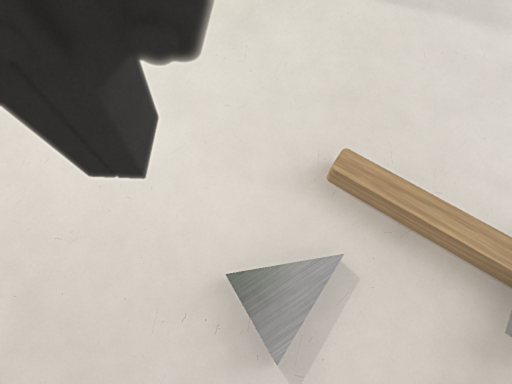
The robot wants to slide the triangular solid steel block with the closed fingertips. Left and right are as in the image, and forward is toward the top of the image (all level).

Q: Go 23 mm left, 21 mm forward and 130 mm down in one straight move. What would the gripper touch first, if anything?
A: Nothing
